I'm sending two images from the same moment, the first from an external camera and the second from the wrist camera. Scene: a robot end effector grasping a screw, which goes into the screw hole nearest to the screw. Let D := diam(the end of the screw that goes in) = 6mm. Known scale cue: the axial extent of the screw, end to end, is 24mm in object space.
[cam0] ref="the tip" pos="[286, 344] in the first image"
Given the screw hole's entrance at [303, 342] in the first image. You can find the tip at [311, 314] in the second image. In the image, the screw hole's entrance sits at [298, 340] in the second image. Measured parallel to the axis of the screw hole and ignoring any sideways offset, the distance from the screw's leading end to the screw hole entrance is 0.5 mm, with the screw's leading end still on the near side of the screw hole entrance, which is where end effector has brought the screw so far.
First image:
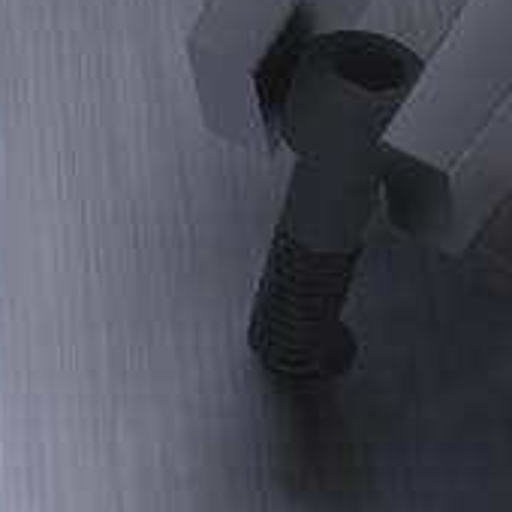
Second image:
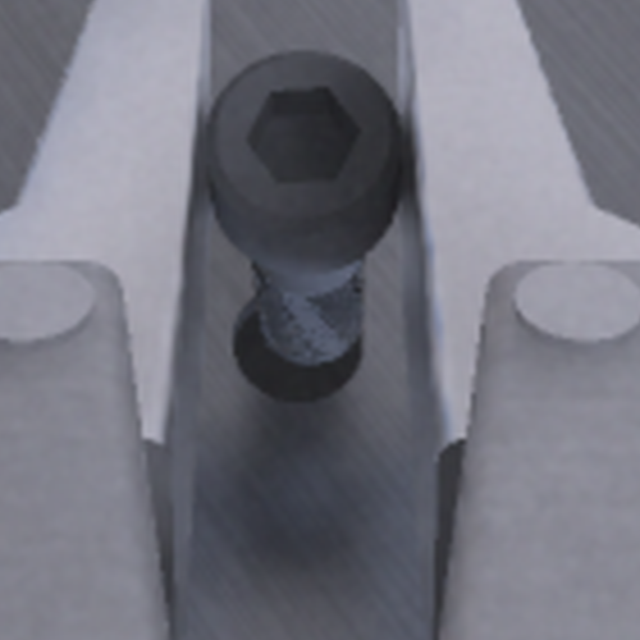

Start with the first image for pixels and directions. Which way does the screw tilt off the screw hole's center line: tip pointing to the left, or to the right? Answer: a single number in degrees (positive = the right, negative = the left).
-5
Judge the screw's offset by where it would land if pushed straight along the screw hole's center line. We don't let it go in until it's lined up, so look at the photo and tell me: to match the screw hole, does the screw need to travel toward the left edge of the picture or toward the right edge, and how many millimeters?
Toward the right edge, 1.1 mm
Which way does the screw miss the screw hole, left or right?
left
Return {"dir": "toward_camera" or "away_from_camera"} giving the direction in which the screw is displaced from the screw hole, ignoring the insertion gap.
{"dir": "toward_camera"}
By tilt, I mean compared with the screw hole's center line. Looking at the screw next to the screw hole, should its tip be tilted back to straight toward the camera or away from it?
Its tip should be tilted back away from the camera.
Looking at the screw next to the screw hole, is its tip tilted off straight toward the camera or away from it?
Its tip is tilted off toward the camera.
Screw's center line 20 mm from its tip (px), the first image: [355, 113]
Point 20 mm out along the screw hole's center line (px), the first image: [344, 125]
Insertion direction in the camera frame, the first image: [-0.10, 0.79, 0.60]
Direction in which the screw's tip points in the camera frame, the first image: [-0.20, 0.83, 0.53]
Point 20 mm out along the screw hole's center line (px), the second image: [308, 152]
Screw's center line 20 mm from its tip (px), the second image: [304, 167]
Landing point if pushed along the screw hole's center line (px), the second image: [310, 318]
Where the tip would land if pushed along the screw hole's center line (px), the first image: [285, 349]
